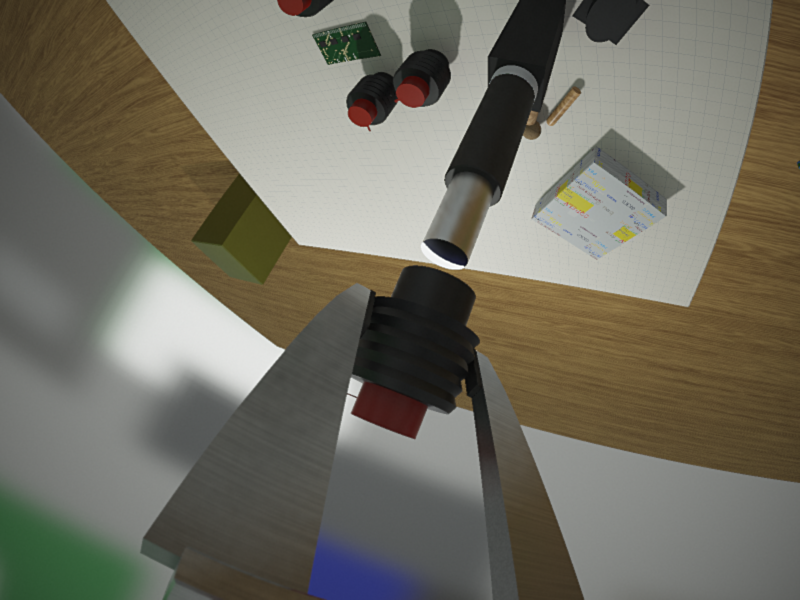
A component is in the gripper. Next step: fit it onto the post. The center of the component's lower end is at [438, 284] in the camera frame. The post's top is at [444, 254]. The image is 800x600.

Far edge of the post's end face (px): [439, 265]
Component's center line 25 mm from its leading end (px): [415, 344]
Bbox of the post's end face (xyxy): [421, 238, 468, 268]
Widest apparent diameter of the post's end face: 50 px
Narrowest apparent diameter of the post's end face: 25 px
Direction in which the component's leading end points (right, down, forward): [0.37, -0.89, 0.28]
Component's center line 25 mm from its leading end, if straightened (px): [414, 342]
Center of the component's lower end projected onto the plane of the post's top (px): [447, 263]
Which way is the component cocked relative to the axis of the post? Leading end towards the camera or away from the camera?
Towards
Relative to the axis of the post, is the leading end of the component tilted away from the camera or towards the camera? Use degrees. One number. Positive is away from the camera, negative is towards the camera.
-6
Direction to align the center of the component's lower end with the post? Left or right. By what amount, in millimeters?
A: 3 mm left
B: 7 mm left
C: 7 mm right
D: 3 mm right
A
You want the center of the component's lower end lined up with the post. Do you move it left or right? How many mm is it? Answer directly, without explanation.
3 mm left
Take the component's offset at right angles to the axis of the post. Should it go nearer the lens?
Yes
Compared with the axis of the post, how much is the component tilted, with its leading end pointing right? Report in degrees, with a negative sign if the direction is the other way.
-2
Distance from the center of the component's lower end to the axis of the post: 7 mm
